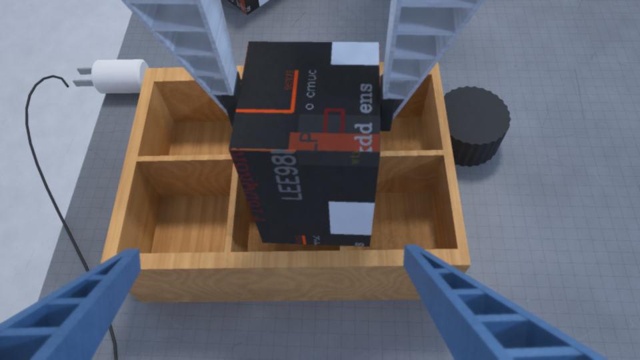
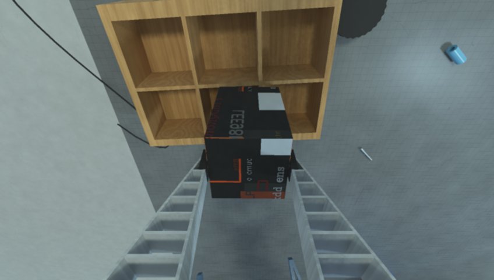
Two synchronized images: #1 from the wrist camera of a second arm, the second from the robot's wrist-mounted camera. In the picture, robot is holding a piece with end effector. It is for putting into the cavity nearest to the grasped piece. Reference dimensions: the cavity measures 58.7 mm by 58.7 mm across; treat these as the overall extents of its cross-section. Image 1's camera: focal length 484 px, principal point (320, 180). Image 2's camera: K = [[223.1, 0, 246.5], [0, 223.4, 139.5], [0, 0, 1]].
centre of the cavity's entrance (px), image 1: (286, 202)
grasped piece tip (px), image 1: (319, 197)
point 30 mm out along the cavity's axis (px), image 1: (281, 175)
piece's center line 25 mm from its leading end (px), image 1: (316, 174)
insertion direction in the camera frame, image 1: [0.04, 0.49, 0.87]
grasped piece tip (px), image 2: (248, 113)
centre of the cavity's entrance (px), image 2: (231, 113)
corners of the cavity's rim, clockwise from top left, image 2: (198, 88), (258, 85), (260, 135), (208, 137)
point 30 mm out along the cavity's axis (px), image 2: (229, 128)
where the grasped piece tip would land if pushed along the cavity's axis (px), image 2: (248, 111)
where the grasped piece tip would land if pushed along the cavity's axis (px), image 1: (319, 200)
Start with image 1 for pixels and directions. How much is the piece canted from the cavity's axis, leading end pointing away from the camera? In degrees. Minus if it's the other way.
-1
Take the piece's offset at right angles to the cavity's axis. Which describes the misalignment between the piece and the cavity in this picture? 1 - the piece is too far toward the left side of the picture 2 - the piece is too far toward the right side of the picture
2
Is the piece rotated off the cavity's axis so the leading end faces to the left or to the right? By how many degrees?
0°
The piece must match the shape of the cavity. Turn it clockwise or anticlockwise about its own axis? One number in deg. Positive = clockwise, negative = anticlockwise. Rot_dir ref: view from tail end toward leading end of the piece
-3
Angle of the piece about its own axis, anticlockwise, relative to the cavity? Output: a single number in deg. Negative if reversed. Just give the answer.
-3
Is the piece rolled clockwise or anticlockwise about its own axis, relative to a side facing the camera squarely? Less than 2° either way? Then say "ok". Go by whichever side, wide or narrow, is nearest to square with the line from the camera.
clockwise
